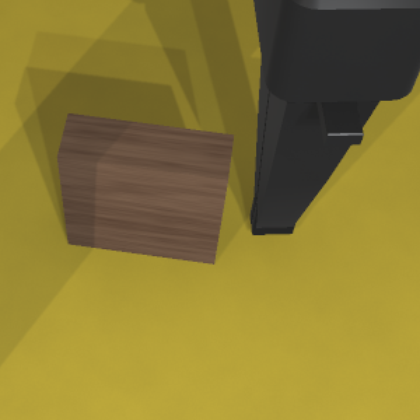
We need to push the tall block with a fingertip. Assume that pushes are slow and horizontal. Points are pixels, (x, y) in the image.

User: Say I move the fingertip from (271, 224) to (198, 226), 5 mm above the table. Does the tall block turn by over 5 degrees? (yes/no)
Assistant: no
